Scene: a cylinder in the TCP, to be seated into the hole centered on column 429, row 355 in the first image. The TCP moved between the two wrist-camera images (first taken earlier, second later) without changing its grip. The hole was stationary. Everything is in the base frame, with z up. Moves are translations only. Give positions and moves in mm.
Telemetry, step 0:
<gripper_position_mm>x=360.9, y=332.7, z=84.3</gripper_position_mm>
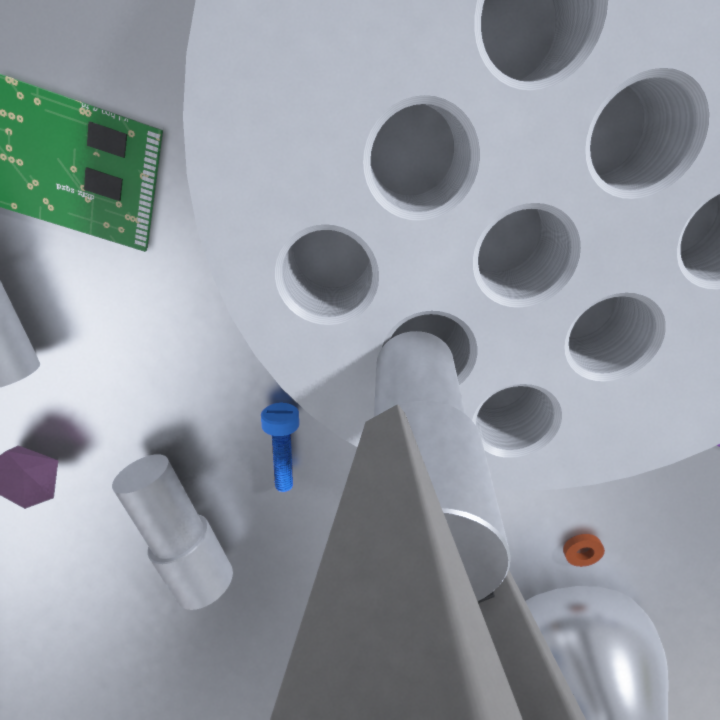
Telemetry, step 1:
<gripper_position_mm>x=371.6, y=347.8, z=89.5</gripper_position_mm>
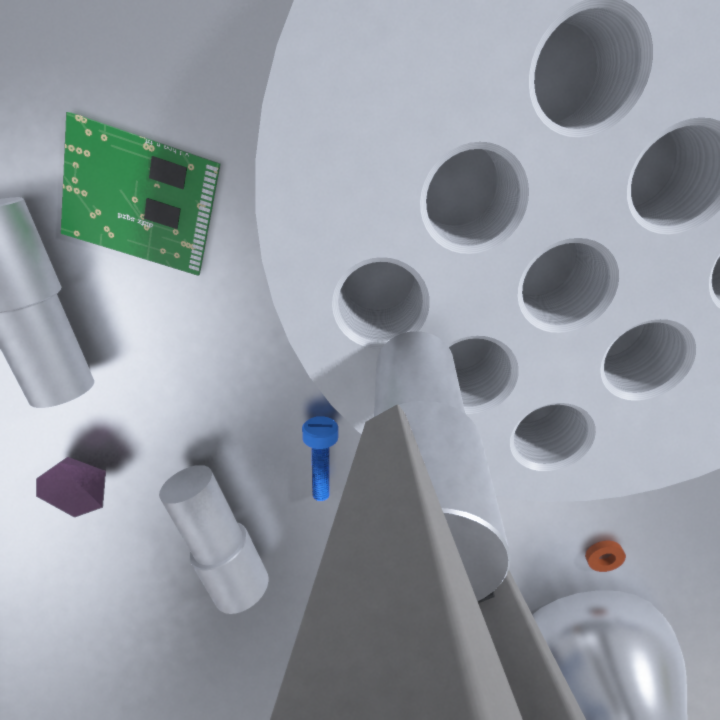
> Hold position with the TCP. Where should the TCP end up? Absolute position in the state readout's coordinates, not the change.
x=371.6, y=347.8, z=89.5
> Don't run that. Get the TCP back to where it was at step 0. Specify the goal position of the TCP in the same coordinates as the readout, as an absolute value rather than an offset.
x=360.9, y=332.7, z=84.3
